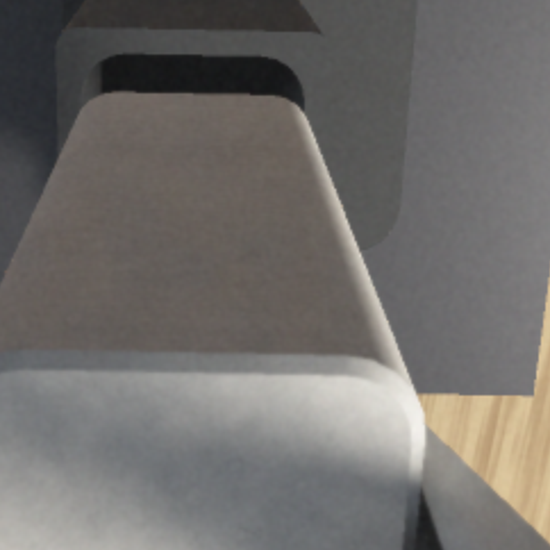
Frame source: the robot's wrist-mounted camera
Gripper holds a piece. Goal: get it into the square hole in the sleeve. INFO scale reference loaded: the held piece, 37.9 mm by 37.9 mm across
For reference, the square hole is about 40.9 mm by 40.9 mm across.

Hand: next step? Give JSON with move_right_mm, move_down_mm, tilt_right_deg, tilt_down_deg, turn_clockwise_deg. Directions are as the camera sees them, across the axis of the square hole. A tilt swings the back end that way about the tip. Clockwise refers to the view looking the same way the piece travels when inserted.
{"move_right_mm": 0.0, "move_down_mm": 0.1, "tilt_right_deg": 0, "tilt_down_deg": 0, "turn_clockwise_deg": 0}

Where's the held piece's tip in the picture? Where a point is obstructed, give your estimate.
[190, 209]

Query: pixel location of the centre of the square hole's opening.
[191, 167]

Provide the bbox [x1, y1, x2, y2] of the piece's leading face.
[81, 97, 304, 314]

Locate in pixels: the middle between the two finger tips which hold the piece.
[184, 462]

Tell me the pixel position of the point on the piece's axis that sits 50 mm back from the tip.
[188, 306]

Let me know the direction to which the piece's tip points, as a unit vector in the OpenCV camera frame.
[0.01, -0.40, 0.92]

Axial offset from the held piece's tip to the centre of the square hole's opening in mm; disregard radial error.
Can't tell exactly when looking along the axis: about 25 to 51 mm. A side view would help.

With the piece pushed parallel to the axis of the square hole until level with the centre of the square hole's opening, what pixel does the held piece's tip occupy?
[191, 167]
